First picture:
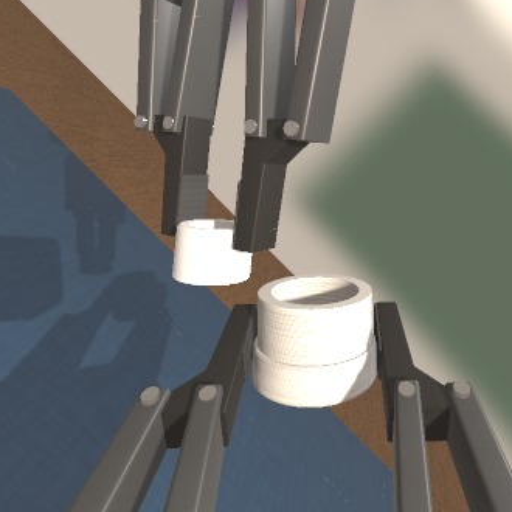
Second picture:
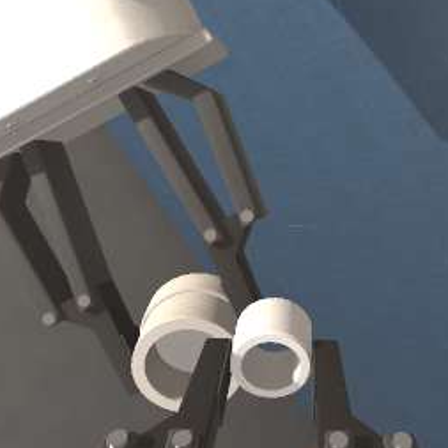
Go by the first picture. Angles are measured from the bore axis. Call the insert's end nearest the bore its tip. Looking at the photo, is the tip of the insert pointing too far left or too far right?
It's pointing too far left.

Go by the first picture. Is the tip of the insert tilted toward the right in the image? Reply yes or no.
no

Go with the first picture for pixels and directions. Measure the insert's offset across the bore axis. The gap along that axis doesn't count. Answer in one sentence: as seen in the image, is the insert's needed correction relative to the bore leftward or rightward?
Its needed correction is rightward.

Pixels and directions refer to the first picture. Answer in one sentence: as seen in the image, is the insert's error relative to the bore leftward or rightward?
Its error is leftward.

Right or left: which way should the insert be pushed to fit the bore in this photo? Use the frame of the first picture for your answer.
It should be pushed to the right.
